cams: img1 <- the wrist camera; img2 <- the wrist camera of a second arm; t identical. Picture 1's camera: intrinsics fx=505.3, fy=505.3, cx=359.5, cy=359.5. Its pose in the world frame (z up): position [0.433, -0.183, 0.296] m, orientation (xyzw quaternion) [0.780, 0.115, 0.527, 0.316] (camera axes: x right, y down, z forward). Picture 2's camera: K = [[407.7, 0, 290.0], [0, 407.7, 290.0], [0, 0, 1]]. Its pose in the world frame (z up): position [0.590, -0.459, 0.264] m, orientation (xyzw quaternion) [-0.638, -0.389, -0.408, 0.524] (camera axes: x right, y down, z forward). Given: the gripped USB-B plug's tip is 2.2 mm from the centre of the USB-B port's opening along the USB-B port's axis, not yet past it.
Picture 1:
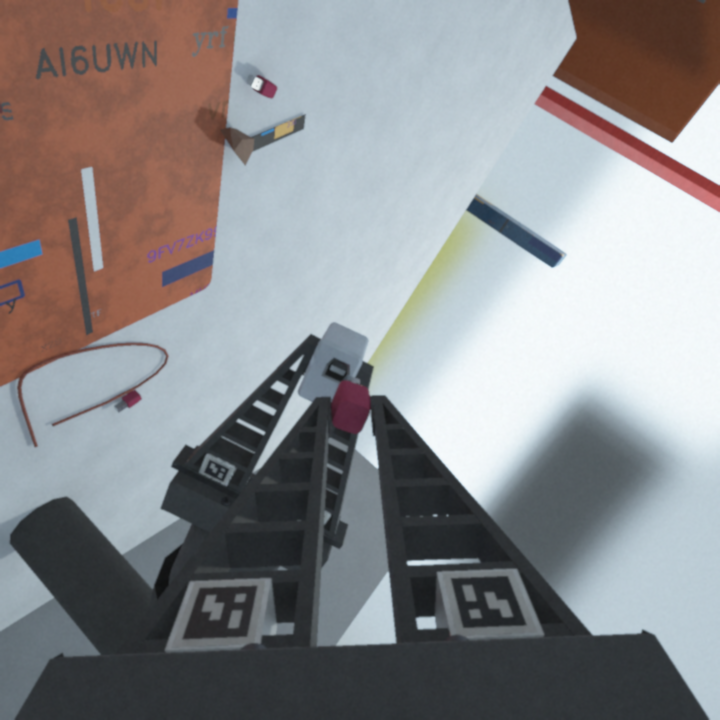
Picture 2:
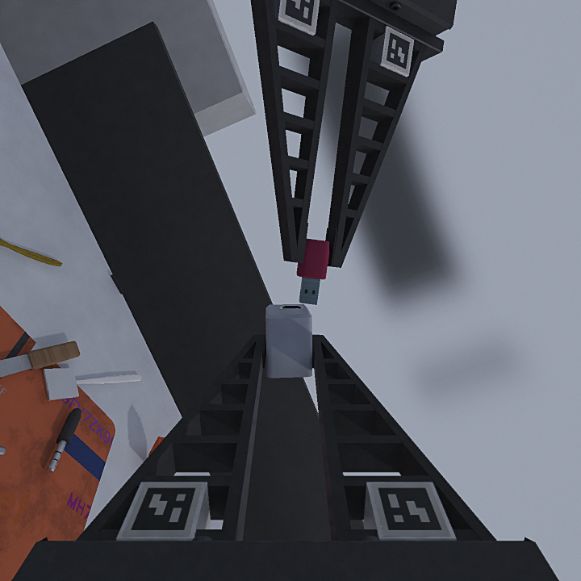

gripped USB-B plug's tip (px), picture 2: (307, 303)
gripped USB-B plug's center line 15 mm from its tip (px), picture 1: (350, 400)
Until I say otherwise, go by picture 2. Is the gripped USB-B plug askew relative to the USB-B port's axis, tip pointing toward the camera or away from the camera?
toward
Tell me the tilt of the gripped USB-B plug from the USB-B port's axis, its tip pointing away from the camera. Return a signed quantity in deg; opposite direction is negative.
-2
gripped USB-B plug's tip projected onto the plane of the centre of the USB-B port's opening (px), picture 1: (351, 382)
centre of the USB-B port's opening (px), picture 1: (337, 371)
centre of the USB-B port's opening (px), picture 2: (291, 307)
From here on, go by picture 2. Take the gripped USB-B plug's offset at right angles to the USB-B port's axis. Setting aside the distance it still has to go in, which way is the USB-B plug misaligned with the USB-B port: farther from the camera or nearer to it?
Nearer
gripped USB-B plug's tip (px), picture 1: (350, 384)
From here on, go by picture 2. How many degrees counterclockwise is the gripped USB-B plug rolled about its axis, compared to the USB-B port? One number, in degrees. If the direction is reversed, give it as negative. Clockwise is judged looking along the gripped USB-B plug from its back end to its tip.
2
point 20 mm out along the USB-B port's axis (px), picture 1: (329, 390)
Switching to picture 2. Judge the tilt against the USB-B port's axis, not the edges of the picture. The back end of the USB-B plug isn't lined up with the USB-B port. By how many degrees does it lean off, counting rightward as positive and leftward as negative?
+8°
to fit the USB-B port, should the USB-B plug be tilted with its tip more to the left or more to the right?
right
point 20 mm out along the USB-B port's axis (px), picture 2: (291, 264)
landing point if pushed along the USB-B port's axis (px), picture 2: (307, 307)
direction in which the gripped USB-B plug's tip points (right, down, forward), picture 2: [-0.13, 0.99, 0.09]
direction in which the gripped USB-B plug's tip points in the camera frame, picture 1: [-0.03, -0.37, 0.93]
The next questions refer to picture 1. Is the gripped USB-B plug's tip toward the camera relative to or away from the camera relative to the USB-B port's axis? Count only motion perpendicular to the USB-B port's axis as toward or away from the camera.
away
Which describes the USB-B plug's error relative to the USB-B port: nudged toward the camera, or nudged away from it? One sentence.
It's nudged away from the camera.
